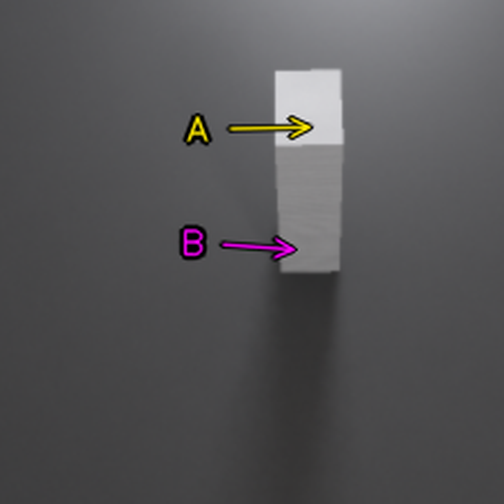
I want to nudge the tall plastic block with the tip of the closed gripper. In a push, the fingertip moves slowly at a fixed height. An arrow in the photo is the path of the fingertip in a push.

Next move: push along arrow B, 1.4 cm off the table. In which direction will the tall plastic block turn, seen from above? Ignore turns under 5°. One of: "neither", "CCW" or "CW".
CCW
